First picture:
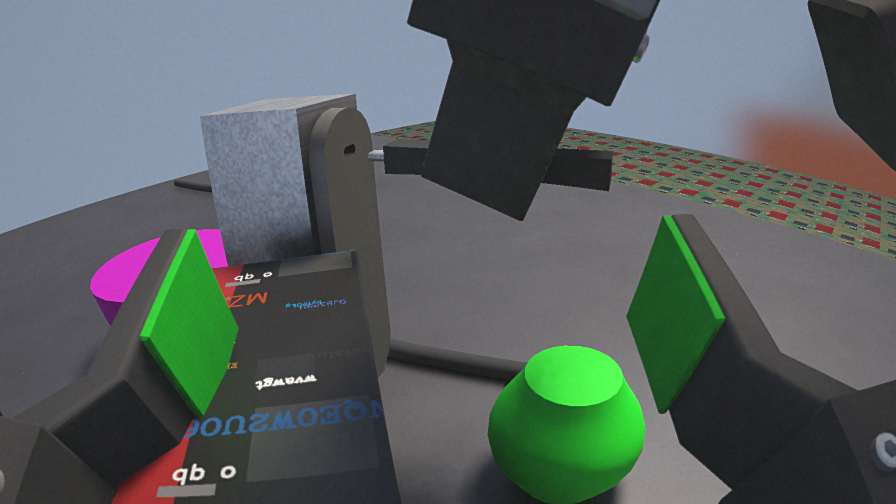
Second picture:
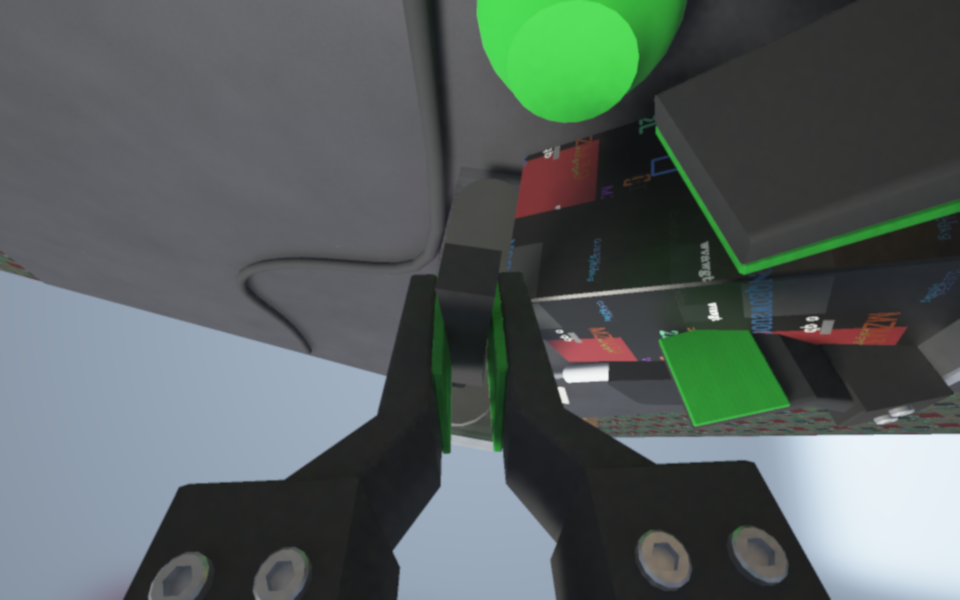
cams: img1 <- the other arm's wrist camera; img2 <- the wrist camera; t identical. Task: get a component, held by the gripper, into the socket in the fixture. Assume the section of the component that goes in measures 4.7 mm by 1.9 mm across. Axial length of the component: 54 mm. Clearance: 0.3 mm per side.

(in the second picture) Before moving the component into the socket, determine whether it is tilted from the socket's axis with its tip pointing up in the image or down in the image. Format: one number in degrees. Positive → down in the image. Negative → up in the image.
0
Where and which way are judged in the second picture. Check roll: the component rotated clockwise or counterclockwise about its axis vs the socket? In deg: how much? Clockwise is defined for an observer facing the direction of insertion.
Counterclockwise, 1°
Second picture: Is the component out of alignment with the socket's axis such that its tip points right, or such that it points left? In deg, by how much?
Left, 1°
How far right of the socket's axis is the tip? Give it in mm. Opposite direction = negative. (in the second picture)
3.4
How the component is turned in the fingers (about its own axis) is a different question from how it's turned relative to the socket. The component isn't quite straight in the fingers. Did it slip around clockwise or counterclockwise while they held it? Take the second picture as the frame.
It slipped around clockwise, 11 degrees.
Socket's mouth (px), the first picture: (349, 150)
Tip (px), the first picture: (372, 155)
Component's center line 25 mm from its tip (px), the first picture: (475, 160)
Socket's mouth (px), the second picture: (456, 382)
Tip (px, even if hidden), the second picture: (468, 375)
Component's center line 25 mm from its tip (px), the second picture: (468, 343)
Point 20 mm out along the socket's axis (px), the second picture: (452, 361)
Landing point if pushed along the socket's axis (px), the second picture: (469, 383)
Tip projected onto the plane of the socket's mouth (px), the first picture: (342, 154)
